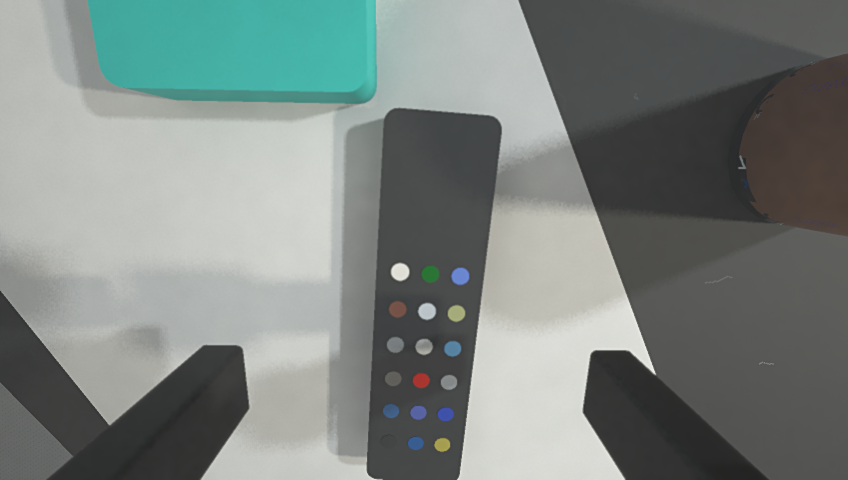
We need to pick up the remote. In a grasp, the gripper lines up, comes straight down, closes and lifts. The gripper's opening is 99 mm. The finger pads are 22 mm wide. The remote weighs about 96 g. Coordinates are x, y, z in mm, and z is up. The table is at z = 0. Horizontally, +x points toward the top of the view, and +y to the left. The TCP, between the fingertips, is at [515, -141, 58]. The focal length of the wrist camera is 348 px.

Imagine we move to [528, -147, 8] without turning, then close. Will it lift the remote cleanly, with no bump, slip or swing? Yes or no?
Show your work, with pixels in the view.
Open fingertips: [314, 276] and [545, 280]
Their height above the table: 8 mm
Way in: clear.
The fingers overlap it by 10 mm from their tips.
Width at the pads: 43 mm
Once gripped, the pads press on it head-on.
Weight: about 96 g
Center of mass: [426, 311], 15 mm horizontally from the middle of where it's gripped
The pads can hold that.
Answer: Yes
